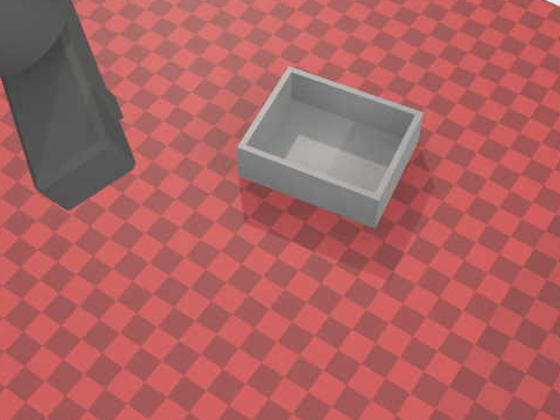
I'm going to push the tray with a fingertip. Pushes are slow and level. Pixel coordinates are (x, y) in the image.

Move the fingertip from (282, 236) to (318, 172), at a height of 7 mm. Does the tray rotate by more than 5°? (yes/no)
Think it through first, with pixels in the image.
In the image, it goes mostly up.
The center of mass is at (330, 148). Projected to the push's height, it's at (329, 152).
The push's line passes through the center of mass.
Pushing up, through the center of mass, slides it with almost no turn.
Answer: no
